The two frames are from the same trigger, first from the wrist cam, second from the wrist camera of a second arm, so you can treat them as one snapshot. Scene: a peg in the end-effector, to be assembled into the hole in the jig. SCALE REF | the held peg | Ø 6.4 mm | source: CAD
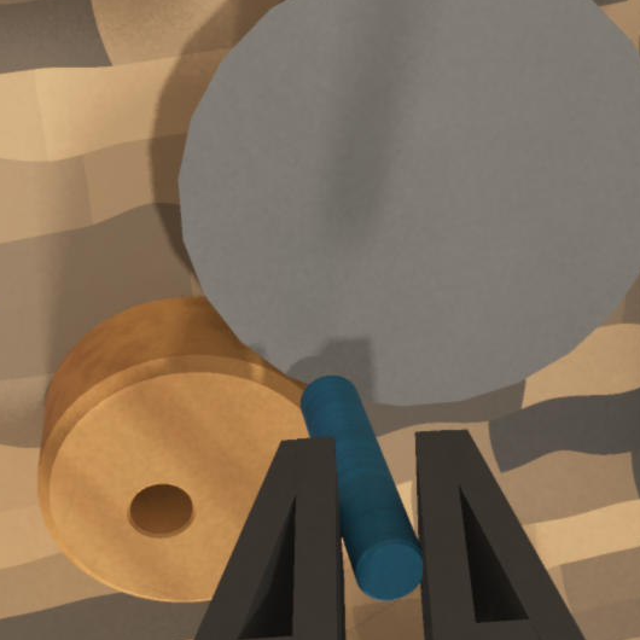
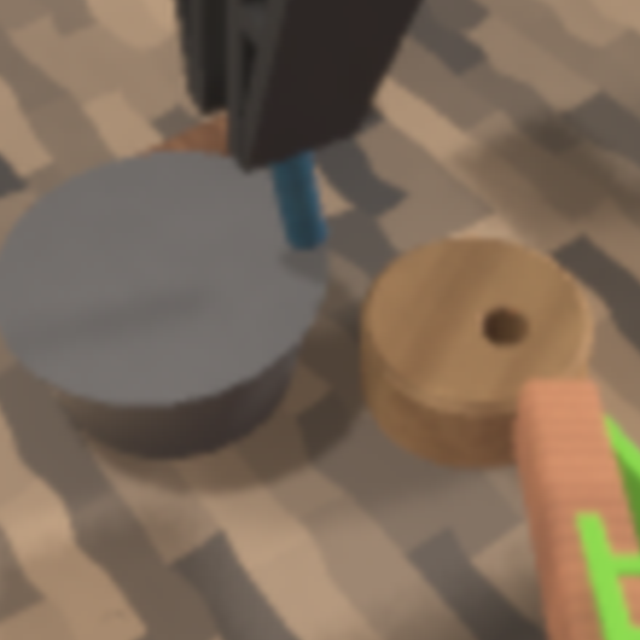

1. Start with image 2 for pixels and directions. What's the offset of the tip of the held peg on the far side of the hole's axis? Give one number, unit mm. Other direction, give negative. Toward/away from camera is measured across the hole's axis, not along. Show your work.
Image 2: leading end at [306, 236], hole at [503, 326]
Image 1: leading end at [329, 400], hole at [161, 510]
Let g be the gap along the axis, d the offset away from image 2's camera, and s the offset to the right in image 2
s ≈ -30.6 mm
In image 2 it looks 10.7 mm out along the axis: 0.64 g + 0.76 d + 0.08 s = 10.7
In image 1 it looks 17.9 mm across the axis (right is positive): 0.89 d - 0.46 s = 17.9
Solving: g = 15.4 mm, d = 4.3 mm
So: 4.3

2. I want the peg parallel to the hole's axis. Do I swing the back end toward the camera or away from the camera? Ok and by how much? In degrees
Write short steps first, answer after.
Leading end at [306, 236]
10 mm back along its center line: [296, 189]
If it were straight, that would be at [303, 189]
The difference has a component of 0.3 px away from the camera
At about 4.8 px/mm, that's 0.3 / 4.8 = 0.1 mm
Its back end leans asin(0.1 / 10) = 1° that way, so its leading end points toward the camera
So: toward, 1 degree

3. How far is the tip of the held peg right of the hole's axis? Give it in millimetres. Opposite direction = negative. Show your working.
Leading end at [306, 236], hole at [503, 326]
Gap along the axis ≈ 15.5 mm
Pushed straight in, it lands at [311, 302]
Its miss has a component of 192.4 px left
Scale that way ≈ 6.29 px/mm
Offset = 192.4 / 6.29 = 30.6 mm
So: -30.6
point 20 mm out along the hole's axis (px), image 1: [162, 617]
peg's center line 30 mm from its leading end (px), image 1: [382, 546]
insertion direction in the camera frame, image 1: [-0.21, -0.47, 0.86]
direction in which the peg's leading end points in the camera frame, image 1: [-0.27, -0.38, 0.88]
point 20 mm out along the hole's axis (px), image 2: [511, 239]
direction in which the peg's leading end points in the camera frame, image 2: [0.16, 0.66, 0.73]
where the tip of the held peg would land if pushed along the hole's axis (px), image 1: [315, 330]

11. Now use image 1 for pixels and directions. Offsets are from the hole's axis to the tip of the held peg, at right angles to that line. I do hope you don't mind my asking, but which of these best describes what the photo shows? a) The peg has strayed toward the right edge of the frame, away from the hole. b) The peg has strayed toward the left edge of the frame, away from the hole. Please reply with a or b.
a

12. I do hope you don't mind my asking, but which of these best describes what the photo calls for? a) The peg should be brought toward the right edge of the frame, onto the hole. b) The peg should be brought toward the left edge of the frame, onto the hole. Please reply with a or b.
b
